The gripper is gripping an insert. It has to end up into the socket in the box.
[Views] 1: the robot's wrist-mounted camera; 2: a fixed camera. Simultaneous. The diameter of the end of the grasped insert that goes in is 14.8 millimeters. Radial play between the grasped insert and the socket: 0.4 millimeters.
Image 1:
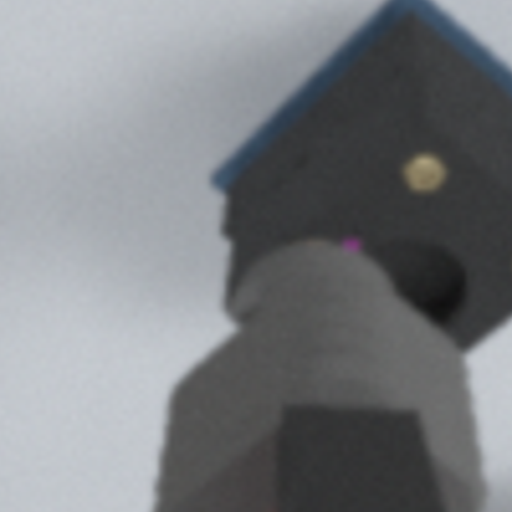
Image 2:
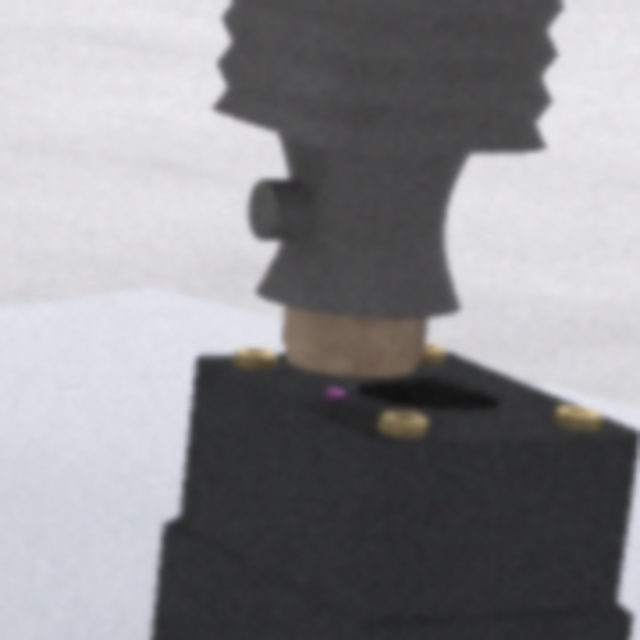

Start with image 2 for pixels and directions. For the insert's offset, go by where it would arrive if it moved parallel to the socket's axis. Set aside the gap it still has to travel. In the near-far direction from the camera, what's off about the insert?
It's too near the camera.
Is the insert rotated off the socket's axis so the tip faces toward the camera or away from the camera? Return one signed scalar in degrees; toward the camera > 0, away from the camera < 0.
1
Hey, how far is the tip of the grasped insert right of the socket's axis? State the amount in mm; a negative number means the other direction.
-8.3
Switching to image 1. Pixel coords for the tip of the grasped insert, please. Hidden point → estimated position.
(315, 280)
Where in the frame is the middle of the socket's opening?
(409, 290)
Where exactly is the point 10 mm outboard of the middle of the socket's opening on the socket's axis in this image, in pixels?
(413, 335)
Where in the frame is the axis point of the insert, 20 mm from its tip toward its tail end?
(315, 375)
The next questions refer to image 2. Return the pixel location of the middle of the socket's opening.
(429, 392)
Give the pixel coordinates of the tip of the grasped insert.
(350, 363)
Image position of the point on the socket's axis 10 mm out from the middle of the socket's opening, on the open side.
(440, 298)
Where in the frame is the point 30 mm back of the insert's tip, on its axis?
(383, 69)
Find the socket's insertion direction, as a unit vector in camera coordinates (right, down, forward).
[-0.05, 0.94, 0.35]
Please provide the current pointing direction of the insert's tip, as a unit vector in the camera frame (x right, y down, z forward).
[-0.05, 0.94, 0.33]
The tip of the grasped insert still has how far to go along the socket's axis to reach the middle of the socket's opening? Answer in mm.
4.6 mm
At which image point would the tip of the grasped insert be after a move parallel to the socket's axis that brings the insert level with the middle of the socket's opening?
(345, 407)
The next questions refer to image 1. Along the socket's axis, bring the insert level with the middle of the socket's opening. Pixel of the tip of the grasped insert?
(315, 260)
